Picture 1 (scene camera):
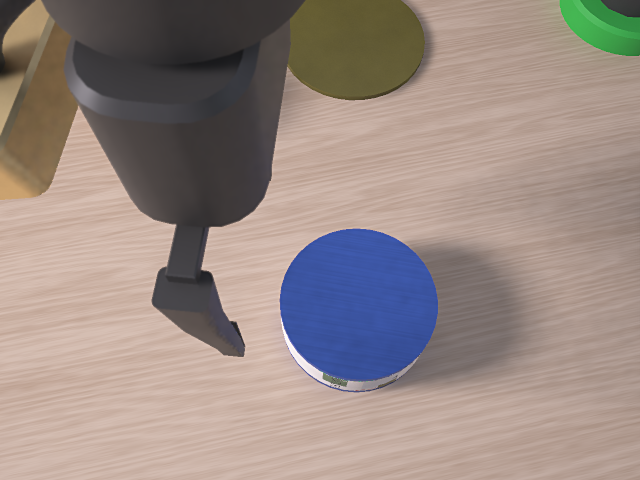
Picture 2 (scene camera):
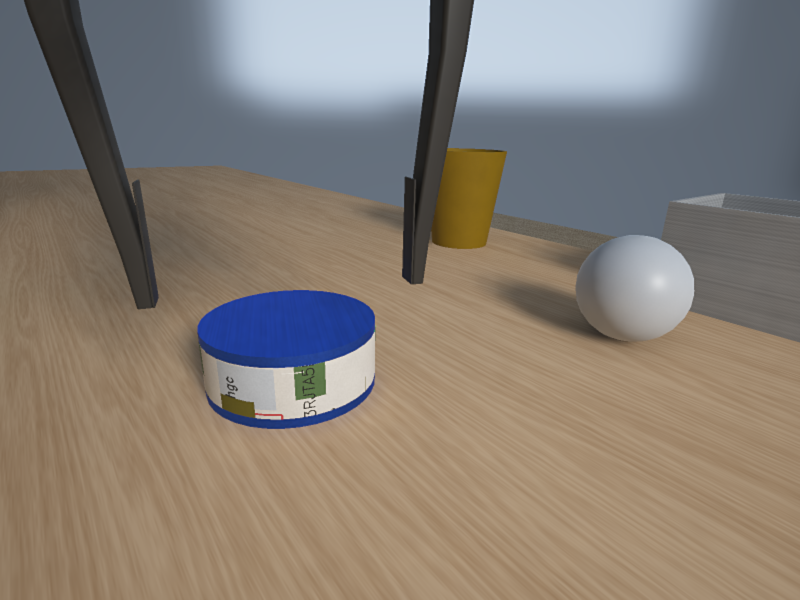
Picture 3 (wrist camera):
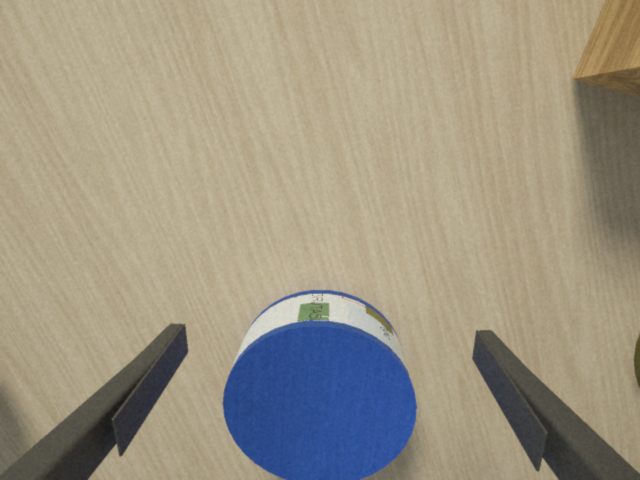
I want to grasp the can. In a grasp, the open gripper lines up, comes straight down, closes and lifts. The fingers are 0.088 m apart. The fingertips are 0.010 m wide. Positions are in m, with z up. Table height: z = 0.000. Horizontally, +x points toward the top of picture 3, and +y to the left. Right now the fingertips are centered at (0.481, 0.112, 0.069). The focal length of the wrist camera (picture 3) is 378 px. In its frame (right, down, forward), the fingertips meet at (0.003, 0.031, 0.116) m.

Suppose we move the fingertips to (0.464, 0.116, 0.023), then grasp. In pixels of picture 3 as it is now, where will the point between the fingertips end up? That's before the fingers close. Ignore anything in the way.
(320, 315)

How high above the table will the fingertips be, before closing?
0.023 m

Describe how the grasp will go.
A finger catches its edge, and pushes it aside.

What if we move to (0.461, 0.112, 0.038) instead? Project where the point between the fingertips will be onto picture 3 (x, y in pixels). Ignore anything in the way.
(329, 341)
